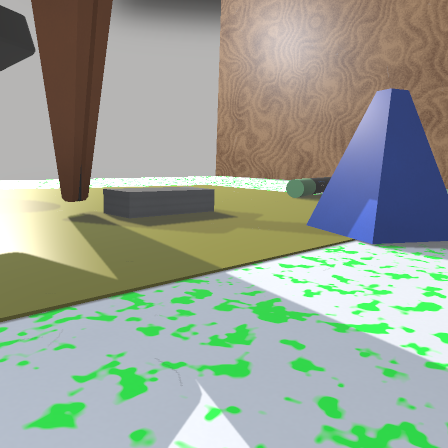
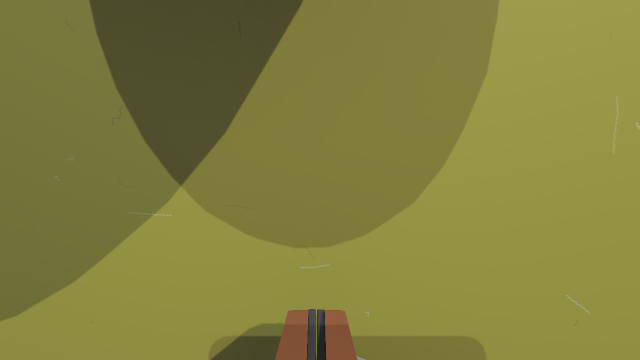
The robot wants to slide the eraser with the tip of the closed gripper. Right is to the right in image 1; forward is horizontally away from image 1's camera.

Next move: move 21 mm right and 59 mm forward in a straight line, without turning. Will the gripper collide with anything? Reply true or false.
false
